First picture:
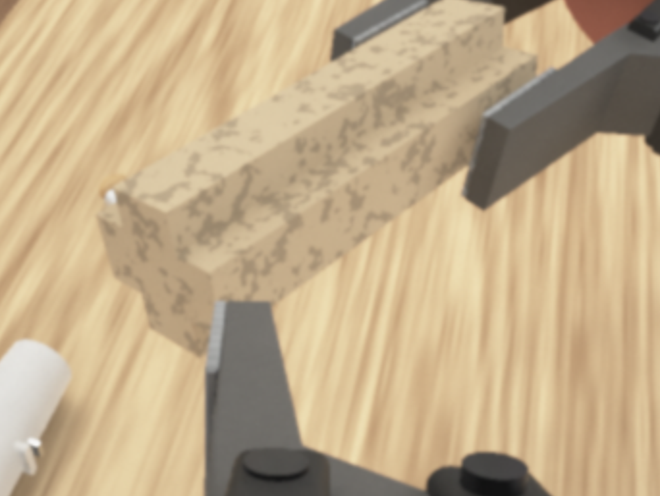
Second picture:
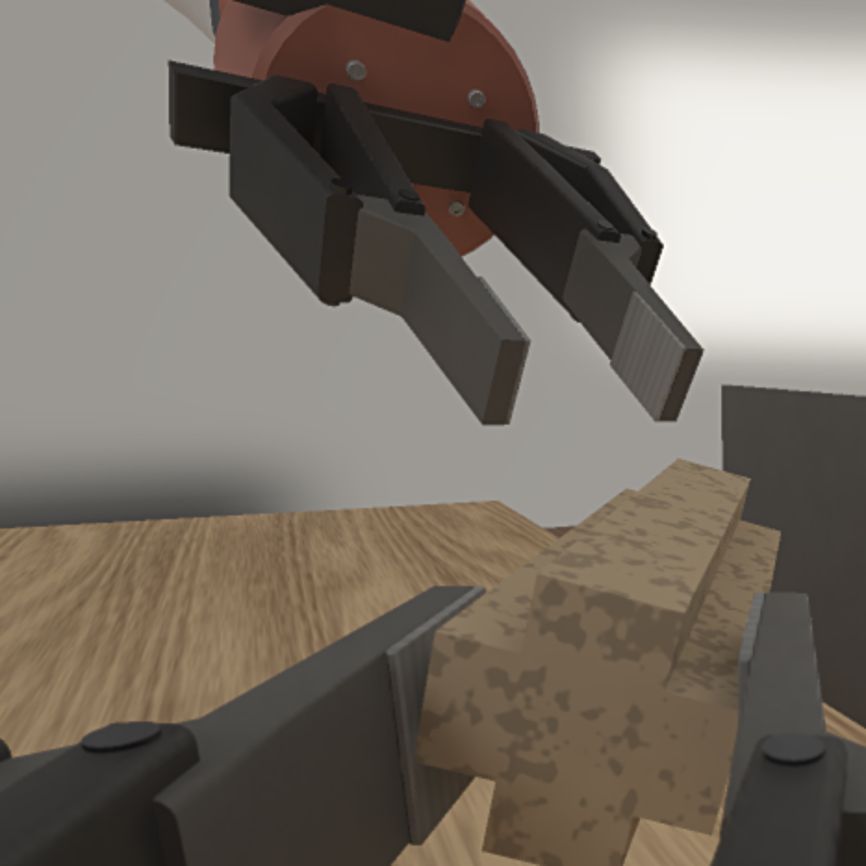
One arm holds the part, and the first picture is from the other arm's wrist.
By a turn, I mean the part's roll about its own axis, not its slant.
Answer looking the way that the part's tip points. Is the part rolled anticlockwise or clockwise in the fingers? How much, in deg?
clockwise, 15 deg
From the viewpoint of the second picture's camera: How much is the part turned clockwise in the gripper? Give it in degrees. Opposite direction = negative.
15
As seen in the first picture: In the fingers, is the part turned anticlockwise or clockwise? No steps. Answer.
anticlockwise
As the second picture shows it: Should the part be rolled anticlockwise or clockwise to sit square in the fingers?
anticlockwise
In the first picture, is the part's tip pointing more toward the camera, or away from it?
toward
